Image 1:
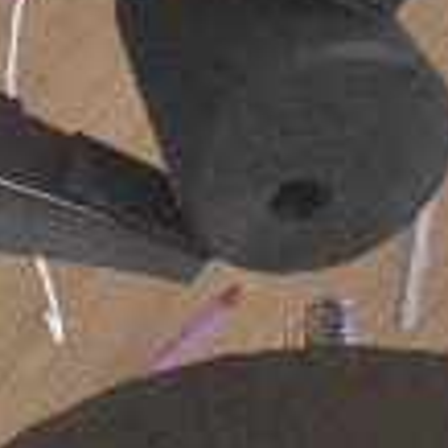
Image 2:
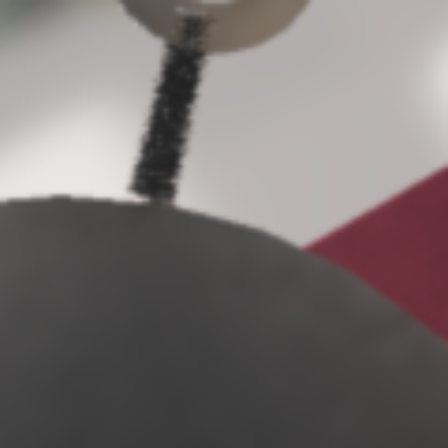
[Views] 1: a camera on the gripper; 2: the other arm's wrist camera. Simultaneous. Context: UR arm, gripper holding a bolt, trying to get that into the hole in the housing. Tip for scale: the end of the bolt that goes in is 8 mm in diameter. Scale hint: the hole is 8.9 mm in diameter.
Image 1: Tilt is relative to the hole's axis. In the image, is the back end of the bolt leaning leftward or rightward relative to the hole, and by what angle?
Leftward, 20°
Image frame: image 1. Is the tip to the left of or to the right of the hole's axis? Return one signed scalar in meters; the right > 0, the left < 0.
-0.003
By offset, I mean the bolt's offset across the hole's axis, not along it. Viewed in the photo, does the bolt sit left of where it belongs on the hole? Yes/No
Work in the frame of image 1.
Yes
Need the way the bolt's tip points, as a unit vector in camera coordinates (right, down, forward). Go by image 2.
[-0.23, 0.96, 0.13]
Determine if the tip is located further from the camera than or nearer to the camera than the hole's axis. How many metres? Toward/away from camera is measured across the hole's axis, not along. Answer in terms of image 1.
further, 0.007 m
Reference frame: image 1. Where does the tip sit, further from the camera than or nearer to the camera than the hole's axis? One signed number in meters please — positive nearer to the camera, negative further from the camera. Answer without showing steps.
-0.007
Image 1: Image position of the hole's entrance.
(299, 205)
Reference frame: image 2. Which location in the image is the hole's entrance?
(107, 302)
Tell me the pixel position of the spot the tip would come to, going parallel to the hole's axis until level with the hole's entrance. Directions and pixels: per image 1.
(296, 242)
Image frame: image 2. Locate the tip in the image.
(150, 197)
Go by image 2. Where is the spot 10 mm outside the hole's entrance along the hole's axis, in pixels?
(107, 231)
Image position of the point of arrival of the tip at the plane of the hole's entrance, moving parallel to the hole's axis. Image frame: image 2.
(151, 302)
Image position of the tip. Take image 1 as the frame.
(330, 313)
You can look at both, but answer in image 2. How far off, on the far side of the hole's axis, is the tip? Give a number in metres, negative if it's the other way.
0.005
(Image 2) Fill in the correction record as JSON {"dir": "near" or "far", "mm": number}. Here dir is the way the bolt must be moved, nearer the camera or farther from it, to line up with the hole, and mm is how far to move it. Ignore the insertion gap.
{"dir": "near", "mm": 5}
